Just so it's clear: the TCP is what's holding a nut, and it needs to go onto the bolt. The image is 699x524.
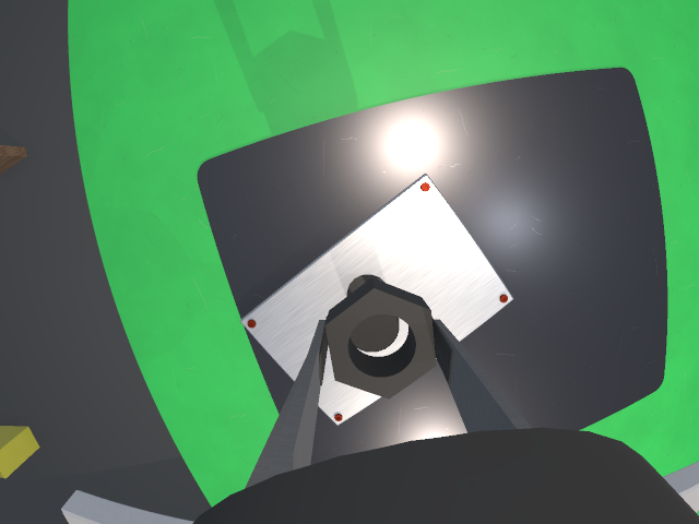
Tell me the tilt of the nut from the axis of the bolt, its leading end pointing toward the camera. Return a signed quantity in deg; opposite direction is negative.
-2.0
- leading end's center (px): [378, 329]
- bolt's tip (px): [372, 327]
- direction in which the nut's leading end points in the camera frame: [0.01, -0.14, 0.99]
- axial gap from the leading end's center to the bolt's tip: 2.2 mm
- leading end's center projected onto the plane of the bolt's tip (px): [378, 327]
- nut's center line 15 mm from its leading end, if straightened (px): [381, 342]
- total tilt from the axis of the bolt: 2.0°
